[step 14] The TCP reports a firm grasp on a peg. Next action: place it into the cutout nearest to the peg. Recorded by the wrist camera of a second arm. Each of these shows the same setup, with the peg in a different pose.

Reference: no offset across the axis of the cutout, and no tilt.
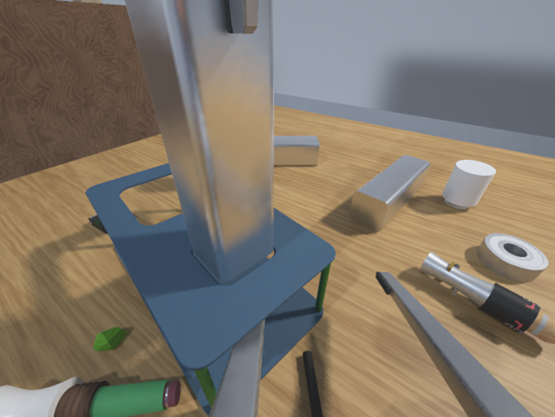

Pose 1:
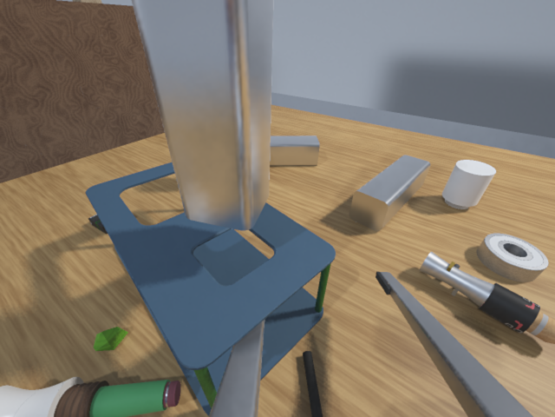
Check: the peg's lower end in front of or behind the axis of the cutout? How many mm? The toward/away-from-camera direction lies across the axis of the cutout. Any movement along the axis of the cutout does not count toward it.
7.1 mm behind
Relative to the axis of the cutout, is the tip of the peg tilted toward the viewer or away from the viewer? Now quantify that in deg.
2.8° away
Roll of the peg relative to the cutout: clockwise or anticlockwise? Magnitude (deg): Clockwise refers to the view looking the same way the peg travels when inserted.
32.8° anticlockwise
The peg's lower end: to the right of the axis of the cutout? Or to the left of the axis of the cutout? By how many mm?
1.4 mm right
